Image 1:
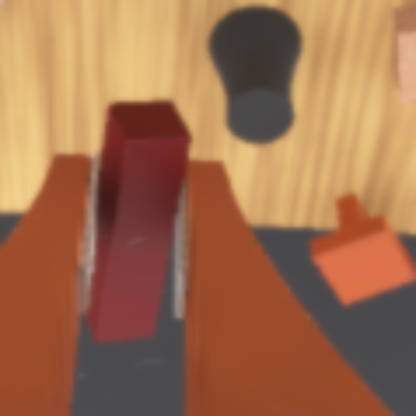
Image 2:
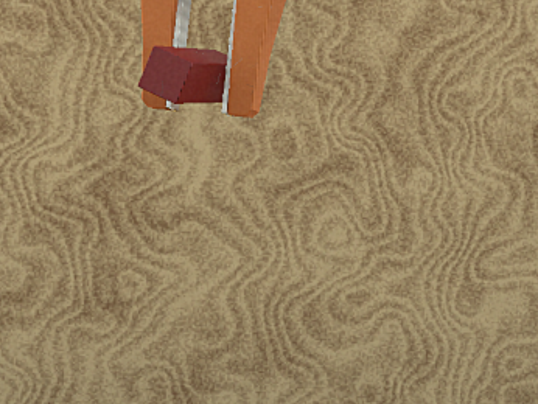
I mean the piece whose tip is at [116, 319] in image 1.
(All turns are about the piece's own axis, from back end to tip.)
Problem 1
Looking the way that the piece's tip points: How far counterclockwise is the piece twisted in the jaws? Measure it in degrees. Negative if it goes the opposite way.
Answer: 18
